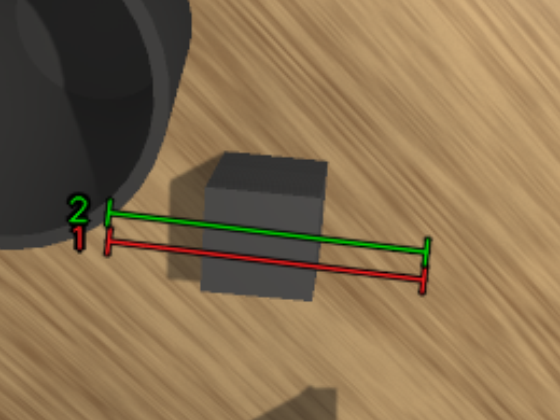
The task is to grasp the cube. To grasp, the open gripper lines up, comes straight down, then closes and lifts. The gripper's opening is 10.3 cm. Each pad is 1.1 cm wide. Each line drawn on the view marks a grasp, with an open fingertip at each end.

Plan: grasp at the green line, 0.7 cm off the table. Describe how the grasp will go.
It's held firmly, and lifts cleanly.
